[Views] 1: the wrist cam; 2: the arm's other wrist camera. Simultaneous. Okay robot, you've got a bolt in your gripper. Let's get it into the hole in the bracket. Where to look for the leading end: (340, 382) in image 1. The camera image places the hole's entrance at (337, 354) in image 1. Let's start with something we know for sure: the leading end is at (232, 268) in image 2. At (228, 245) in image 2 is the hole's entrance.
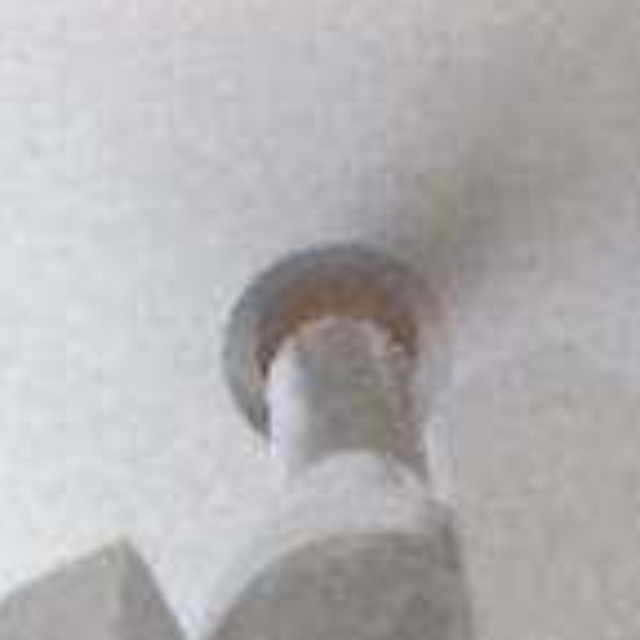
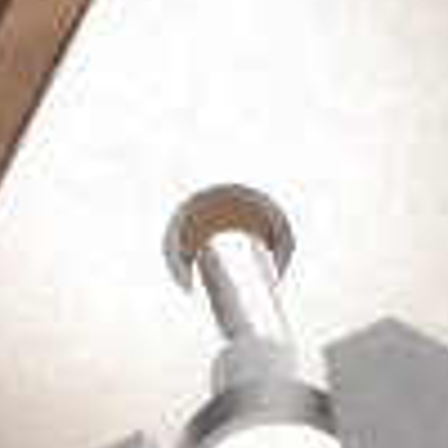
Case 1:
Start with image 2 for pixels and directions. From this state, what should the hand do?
It's lined up and straight, so guide it straight in.

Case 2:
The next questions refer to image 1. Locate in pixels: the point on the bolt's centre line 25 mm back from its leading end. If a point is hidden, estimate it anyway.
(364, 592)

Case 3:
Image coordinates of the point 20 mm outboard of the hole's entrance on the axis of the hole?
(354, 509)

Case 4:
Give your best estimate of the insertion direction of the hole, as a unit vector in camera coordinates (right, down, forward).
[0.05, -0.22, 0.97]

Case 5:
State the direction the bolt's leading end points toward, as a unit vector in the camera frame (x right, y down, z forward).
[0.05, -0.22, 0.97]

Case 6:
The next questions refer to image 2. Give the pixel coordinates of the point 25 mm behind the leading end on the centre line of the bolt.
(262, 424)

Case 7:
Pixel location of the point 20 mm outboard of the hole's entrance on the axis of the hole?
(250, 358)

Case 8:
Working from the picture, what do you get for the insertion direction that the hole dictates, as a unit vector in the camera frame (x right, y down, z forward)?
[-0.01, -0.33, 0.94]

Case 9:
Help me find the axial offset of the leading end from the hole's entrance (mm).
4.2 mm

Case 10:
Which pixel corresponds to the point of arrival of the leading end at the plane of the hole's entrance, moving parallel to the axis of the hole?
(228, 246)

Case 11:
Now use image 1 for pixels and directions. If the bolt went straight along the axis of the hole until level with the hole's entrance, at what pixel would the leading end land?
(337, 353)
